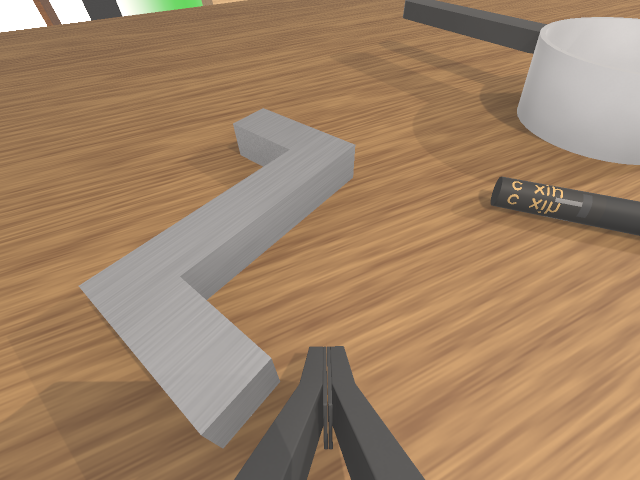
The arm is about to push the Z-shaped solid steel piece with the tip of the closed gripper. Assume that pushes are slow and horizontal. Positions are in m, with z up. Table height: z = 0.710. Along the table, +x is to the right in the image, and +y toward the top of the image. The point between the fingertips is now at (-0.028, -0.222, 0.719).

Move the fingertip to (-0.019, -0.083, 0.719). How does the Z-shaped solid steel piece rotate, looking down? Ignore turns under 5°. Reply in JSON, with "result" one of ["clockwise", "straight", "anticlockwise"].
{"result": "anticlockwise"}

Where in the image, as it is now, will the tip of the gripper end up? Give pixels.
(338, 146)

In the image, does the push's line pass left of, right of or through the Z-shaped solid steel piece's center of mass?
Right of it
